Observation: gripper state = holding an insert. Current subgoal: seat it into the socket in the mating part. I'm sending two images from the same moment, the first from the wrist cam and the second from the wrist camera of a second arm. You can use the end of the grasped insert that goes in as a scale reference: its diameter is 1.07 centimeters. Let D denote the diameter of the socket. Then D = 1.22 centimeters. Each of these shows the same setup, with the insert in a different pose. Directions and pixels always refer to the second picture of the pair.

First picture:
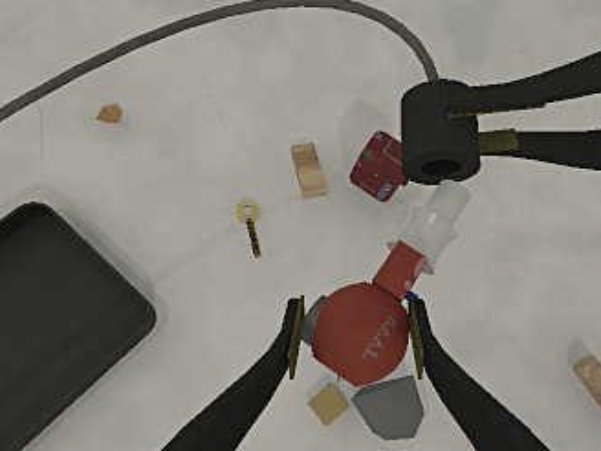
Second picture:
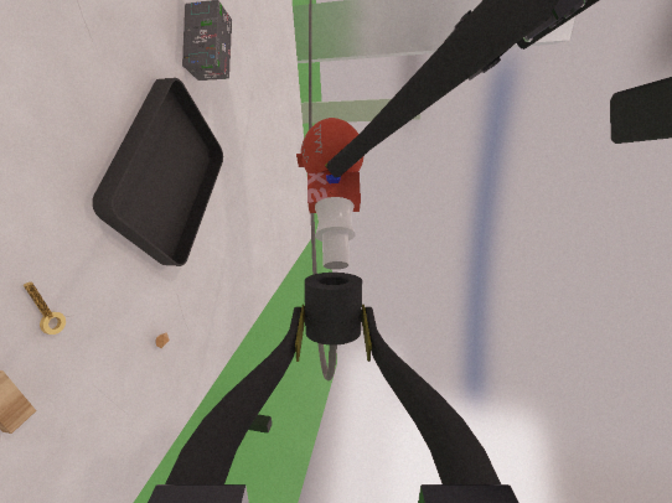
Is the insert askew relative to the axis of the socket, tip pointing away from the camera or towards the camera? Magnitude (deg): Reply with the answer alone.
Towards, 34 degrees

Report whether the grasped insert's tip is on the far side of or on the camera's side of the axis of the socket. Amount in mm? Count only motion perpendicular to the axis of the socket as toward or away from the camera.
Camera's side, 4.2 mm
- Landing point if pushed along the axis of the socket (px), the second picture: (336, 283)
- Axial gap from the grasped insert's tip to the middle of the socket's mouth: 7.5 mm

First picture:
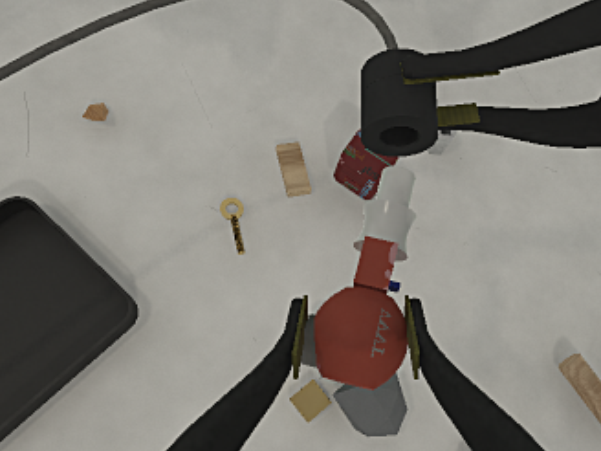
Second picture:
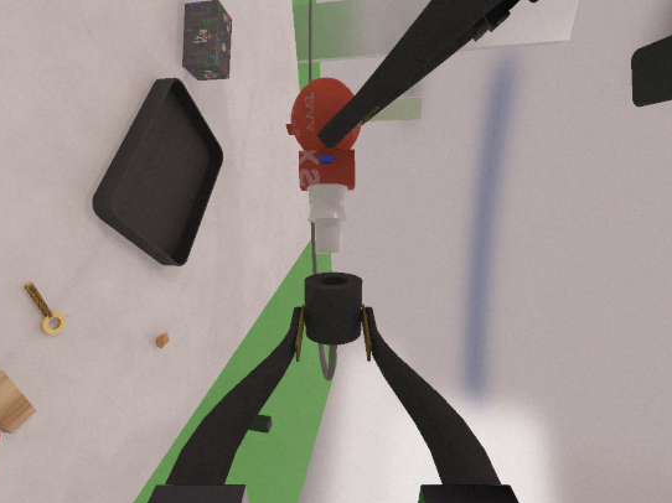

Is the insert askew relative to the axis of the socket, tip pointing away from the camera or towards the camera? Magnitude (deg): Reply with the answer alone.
Towards, 14 degrees

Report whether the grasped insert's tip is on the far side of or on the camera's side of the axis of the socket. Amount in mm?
Far side, 0.1 mm
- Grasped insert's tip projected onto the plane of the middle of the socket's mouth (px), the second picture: (328, 280)
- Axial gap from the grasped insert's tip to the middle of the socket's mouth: 11.8 mm

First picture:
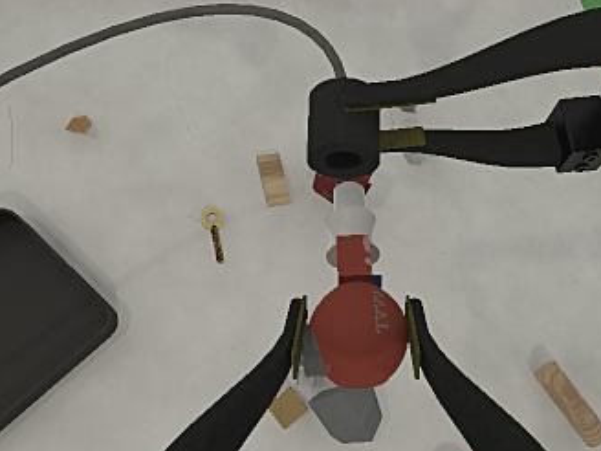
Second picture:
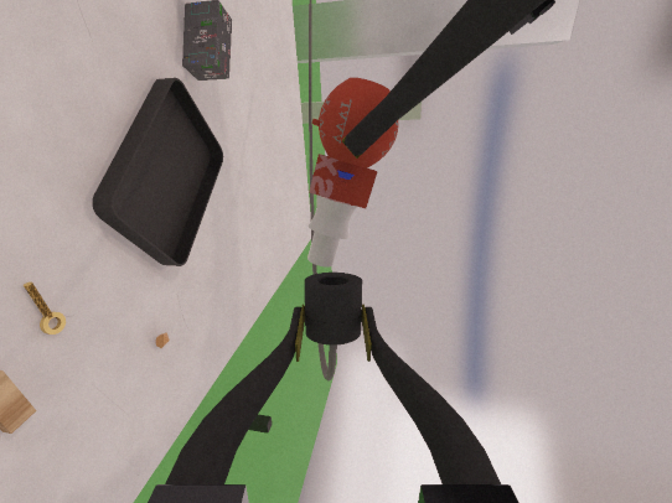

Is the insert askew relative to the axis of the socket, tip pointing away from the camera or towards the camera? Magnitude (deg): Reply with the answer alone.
Away, 4 degrees

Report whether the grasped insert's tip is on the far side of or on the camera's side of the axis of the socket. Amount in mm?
Camera's side, 1.6 mm
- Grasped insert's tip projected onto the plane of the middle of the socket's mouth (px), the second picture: (320, 281)
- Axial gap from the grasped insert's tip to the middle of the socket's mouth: 8.4 mm

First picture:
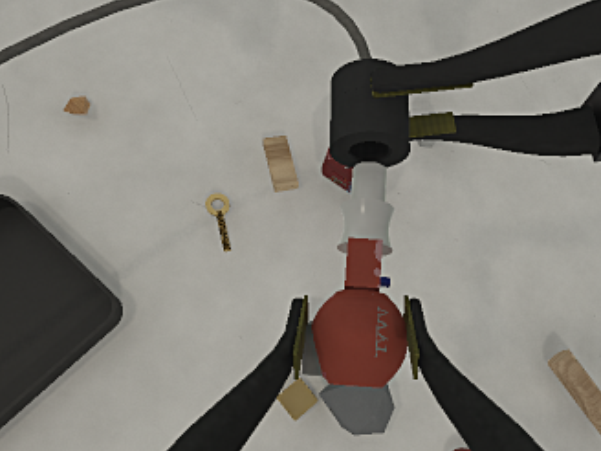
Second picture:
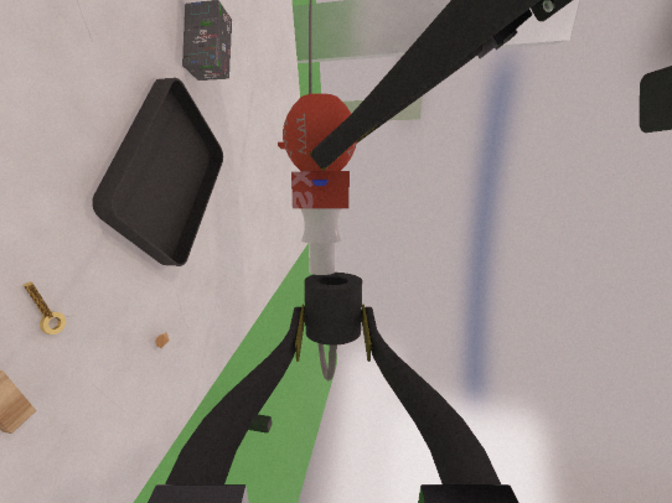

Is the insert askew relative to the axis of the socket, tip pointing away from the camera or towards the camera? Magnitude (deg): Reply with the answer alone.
Towards, 4 degrees

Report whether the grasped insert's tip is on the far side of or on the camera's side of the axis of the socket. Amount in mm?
Camera's side, 0.1 mm
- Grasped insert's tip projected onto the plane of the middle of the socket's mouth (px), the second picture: (322, 280)
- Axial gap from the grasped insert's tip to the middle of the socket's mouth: 3.5 mm

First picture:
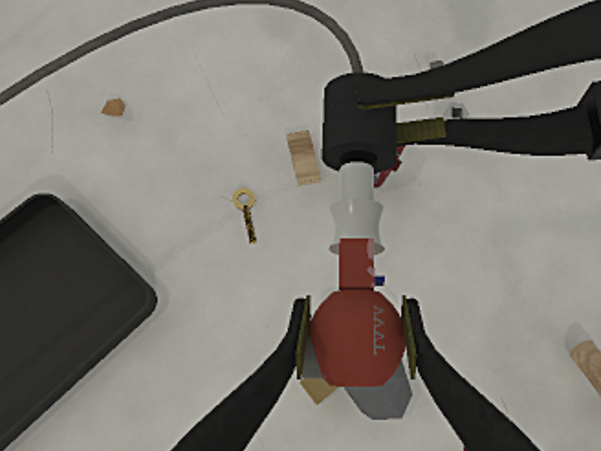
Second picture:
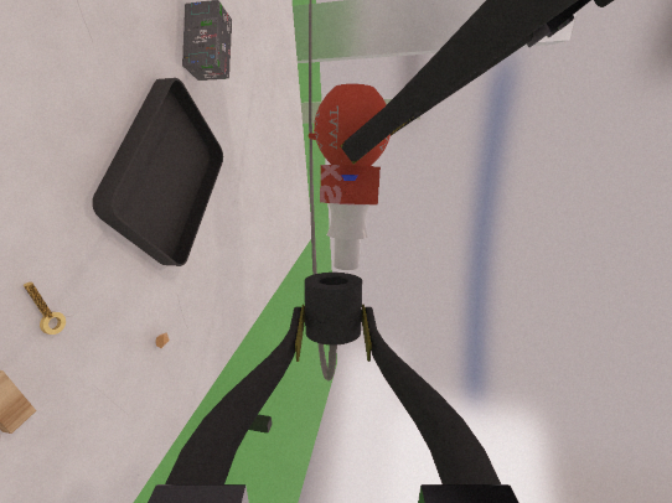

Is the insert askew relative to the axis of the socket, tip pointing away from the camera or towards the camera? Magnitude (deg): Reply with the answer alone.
Away, 1 degree

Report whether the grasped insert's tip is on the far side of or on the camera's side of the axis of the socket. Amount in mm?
Far side, 0.4 mm
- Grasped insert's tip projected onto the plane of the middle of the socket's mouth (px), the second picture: (345, 280)
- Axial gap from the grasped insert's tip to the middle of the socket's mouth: 5.8 mm
